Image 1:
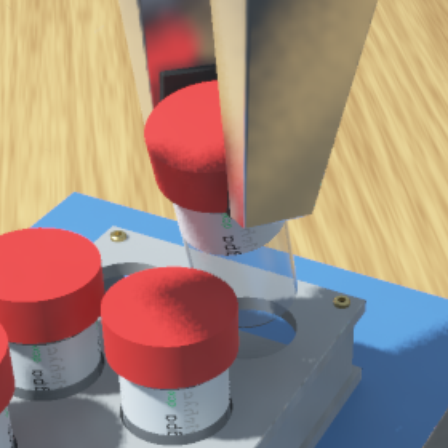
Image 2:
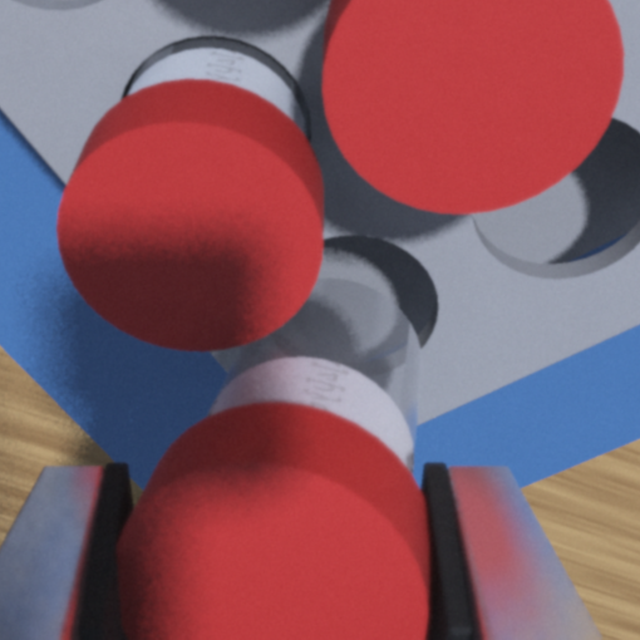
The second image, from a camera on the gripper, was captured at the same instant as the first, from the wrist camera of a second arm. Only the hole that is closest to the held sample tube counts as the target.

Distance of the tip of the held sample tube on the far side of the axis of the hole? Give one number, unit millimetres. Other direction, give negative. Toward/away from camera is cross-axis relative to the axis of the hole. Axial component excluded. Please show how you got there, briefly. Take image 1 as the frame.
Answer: Image 1: tip at [248, 292], hole at [246, 327]
Image 2: tip at [332, 358], hole at [350, 310]
Let g be the gap along the axis, d the offset away from image 1's camera, and s the offset to the right in image 1
s ≈ 0.8 mm
In image 1 it looks 9.5 mm out along the axis: 0.79 g + 0.61 d = 9.5
In image 2 it looks -2.9 mm across the axis (right is positive): 0.85 d - 0.53 s = -2.9
Solving: g = 14.3 mm, d = -2.9 mm
Final answer: -2.9

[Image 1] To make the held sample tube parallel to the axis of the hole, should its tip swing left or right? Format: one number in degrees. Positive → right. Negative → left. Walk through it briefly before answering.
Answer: Tip at [248, 292]
50 mm back along its center line: [219, 155]
If it were straight, that would be at [246, 129]
The difference has a component of 26.2 px left
At about 4.11 px/mm, that's 26.2 / 4.11 = 6.4 mm
Its tail end leans asin(6.4 / 50) = 7° that way, so its tip points right
Final answer: -7

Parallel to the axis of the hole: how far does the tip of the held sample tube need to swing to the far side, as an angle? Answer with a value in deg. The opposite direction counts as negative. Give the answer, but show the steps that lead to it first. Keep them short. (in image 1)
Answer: If it were straight, the held sample tube would be seen about 54° from end-on
It's seen about 43° from end-on
Its tail end leans 54 - 43 = 11° to the near side, so its tip points to the far side
Final answer: -11
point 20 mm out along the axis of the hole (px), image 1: [245, 269]
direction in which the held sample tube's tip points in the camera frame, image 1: [0.03, 0.62, 0.78]
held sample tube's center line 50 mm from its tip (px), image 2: [281, 547]
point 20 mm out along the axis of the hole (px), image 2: [352, 386]
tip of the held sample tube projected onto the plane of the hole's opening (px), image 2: [332, 306]
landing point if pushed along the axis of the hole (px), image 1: [249, 333]

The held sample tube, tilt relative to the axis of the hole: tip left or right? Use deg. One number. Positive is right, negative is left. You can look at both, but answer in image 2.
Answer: 6

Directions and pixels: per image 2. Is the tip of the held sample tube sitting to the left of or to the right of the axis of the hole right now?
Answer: left
